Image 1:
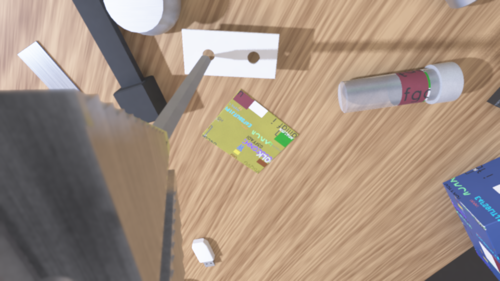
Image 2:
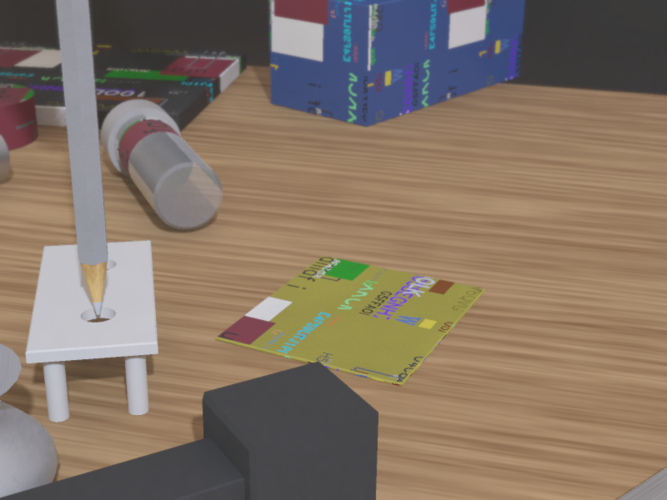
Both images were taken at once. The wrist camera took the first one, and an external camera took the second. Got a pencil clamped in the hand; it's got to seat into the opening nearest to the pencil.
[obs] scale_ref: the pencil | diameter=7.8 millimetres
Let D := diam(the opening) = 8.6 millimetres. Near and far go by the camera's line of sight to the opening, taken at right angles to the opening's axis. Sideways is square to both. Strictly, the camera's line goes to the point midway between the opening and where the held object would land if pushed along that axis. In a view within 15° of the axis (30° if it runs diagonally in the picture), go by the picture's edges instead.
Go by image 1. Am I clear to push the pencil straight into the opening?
Yes. It's lined up and straight, so slide it straight in.

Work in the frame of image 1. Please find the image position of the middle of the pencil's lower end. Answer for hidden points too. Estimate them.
(208, 55)

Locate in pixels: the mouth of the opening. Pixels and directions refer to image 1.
(208, 55)

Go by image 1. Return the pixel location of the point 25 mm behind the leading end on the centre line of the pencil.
(202, 65)

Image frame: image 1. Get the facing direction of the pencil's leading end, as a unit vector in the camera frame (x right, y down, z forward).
[0.01, -0.50, 0.87]

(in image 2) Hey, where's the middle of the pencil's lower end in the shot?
(98, 314)

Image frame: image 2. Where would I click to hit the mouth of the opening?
(98, 314)

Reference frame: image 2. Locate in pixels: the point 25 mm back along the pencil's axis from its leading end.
(90, 219)

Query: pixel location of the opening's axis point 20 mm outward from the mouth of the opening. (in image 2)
(92, 239)

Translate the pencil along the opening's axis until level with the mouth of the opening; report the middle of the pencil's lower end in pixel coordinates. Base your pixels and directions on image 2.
(98, 314)

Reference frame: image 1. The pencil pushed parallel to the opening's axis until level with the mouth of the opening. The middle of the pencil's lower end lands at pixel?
(208, 55)
